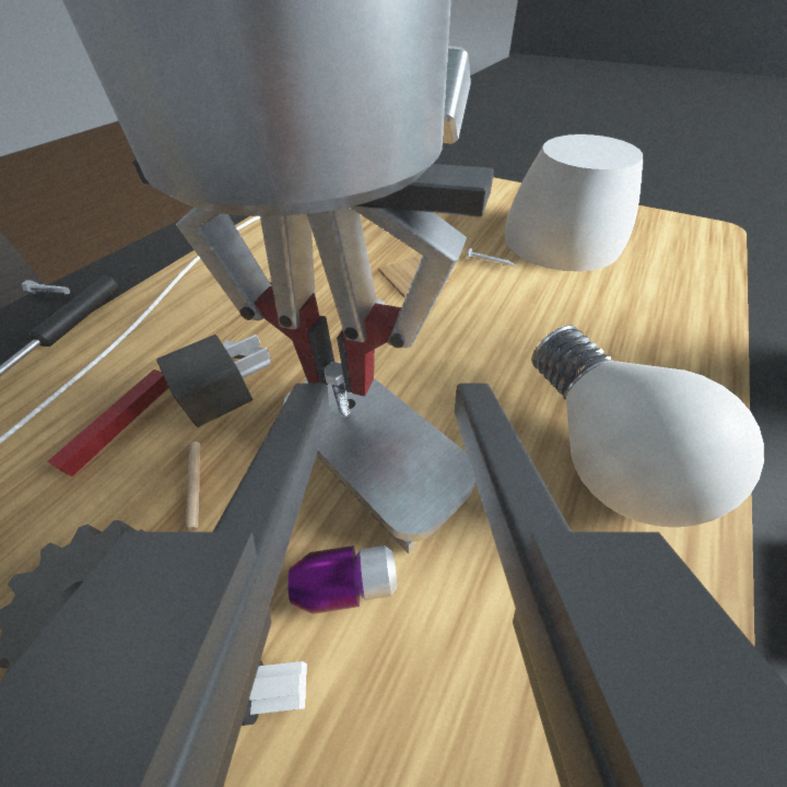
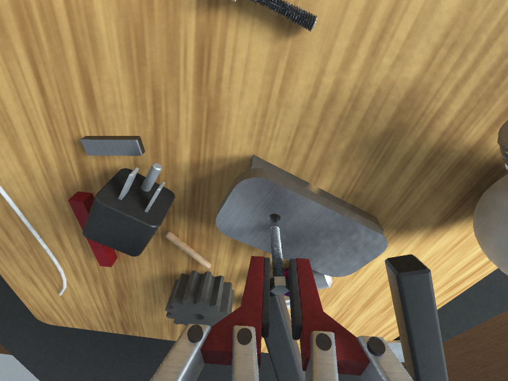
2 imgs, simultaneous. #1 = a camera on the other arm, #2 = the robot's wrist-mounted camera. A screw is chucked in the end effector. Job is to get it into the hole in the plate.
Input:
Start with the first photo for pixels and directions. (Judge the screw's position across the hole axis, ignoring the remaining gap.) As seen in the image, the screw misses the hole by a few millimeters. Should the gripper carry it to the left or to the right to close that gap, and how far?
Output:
To the right, 2.7 mm
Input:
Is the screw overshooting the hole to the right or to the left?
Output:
left
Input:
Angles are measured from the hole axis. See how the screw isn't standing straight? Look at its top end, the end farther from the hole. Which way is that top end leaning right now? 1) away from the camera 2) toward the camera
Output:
2
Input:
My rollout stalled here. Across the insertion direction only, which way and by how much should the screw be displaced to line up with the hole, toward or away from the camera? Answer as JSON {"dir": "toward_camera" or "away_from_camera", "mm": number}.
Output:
{"dir": "away_from_camera", "mm": 5.3}
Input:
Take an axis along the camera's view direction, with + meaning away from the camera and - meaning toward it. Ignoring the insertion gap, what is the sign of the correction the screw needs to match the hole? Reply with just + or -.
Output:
+
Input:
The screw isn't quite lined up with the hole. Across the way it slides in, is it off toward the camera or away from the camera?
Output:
toward
